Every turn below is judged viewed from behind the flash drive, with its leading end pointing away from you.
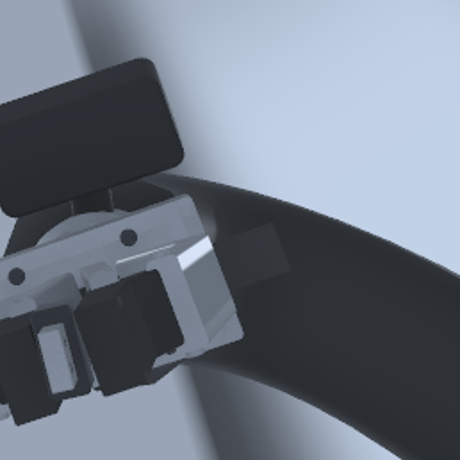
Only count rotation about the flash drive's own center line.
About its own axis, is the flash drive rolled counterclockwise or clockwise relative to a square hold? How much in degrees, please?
Counterclockwise, 5.5°
